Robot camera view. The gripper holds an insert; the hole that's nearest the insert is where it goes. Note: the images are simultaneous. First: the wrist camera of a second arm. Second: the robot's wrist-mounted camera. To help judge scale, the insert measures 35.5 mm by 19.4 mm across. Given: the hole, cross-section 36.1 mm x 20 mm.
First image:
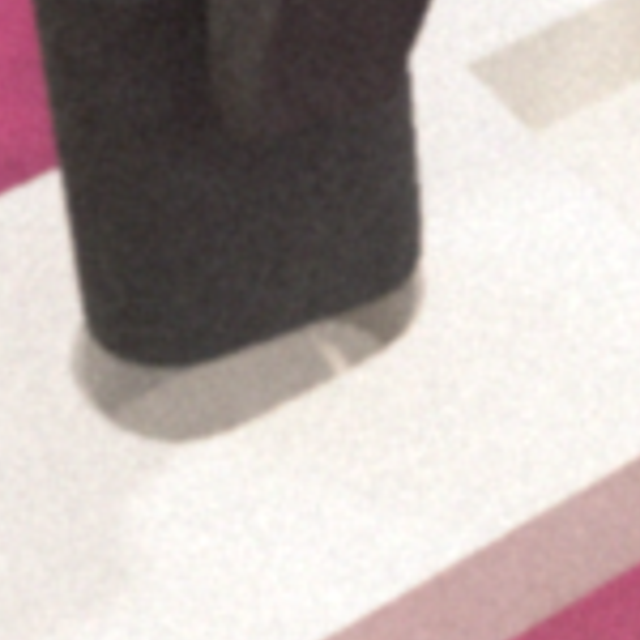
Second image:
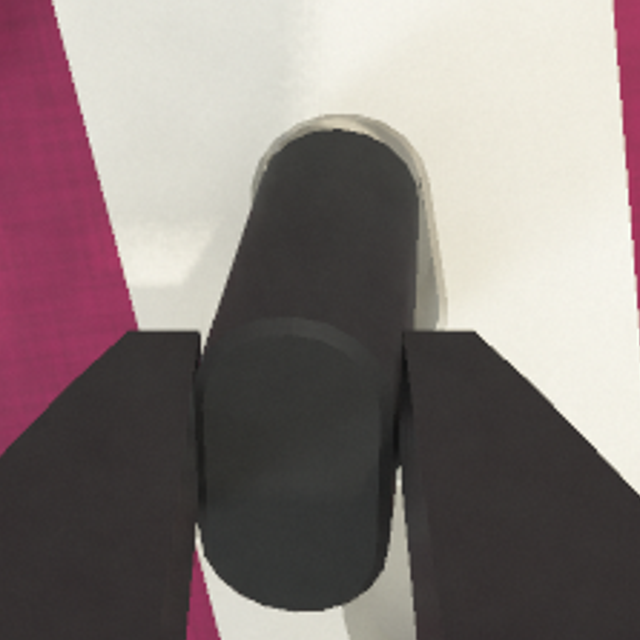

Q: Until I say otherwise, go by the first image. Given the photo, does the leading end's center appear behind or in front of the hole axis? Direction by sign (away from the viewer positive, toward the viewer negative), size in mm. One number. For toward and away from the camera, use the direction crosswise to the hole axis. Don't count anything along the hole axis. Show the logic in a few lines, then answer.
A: The first image: leading end at (255, 280), hole at (250, 320)
The second image: leading end at (338, 259), hole at (351, 257)
Let g be the gap along the axis, d the offset away from the first image's camera, and s the offset to the right in the first image
s ≈ 0.5 mm
In the first image it looks 3.8 mm out along the axis: 0.66 g + 0.76 d = 3.8
In the second image it looks 0.2 mm out along the axis: 0.43 g - 0.41 d - 0.8 s = 0.2
Solving: g = 3.4 mm, d = 2.1 mm
Answer: 2.1
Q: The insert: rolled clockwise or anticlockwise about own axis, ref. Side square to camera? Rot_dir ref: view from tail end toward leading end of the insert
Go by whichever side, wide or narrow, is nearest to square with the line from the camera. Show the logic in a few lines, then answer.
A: Across its leading end, its midline runs from (102, 336) to (403, 227)
Square to the camera, that would run from (92, 301) to (418, 260)
So it's rolled about 18° anticlockwise
Answer: Anticlockwise
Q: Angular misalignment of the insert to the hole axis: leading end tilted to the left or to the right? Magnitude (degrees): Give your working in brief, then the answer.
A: Leading end at (255, 280)
10 mm back along its center line: (246, 205)
If it were straight, that would be at (255, 211)
The difference has a component of 8.5 px to the left
At about 10.26 px/mm, that's 8.5 / 10.26 = 0.8 mm
Its tail end leans asin(0.8 / 10) = 5° that way, so its leading end points to the right
Answer: Right, 5°
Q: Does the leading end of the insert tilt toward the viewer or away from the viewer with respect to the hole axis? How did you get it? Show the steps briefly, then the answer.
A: If it were straight, the insert would be seen about 42° from end-on
It's seen about 47° from end-on
Its tail end leans 47 - 42 = 5° away from the viewer, so its leading end points toward the viewer
Answer: Toward
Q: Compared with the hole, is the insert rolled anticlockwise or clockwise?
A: Clockwise
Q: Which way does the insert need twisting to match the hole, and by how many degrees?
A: Counterclockwise, 10°
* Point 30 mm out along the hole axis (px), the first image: (248, 105)
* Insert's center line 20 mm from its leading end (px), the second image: (321, 341)
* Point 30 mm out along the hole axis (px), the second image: (359, 375)
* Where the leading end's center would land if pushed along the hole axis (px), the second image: (338, 248)
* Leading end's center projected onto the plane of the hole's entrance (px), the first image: (255, 304)
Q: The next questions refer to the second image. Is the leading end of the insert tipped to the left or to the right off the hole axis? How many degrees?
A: Right, 7°
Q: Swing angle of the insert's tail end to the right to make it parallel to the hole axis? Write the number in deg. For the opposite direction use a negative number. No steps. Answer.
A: 7
